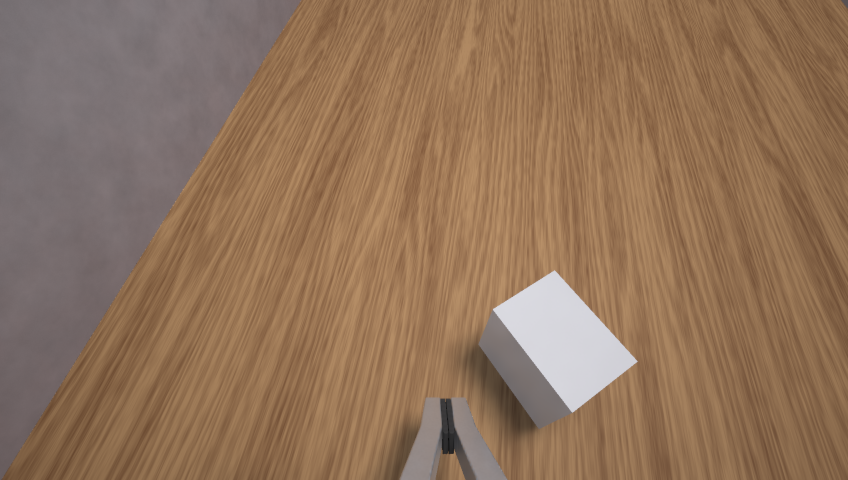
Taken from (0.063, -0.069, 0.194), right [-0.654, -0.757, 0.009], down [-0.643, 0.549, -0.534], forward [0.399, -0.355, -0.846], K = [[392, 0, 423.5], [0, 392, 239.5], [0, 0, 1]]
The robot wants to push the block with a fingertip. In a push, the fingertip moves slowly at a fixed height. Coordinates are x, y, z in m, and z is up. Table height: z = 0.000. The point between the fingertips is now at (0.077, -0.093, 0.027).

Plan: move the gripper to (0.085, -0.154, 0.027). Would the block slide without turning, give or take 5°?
No
